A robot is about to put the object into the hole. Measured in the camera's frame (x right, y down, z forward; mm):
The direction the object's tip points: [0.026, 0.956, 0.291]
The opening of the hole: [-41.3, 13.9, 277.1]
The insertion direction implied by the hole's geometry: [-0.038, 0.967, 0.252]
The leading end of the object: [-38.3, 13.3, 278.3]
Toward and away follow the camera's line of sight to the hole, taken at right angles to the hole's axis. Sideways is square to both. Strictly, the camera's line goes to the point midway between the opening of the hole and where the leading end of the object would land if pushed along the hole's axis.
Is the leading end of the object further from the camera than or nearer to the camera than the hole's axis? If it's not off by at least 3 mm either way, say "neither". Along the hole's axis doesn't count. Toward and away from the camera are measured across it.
neither
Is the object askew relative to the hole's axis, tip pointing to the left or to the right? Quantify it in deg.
Right, 4 degrees
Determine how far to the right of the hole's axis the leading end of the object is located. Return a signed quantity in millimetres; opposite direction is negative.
3.1
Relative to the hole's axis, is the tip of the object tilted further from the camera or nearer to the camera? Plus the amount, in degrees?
Further, 2 degrees
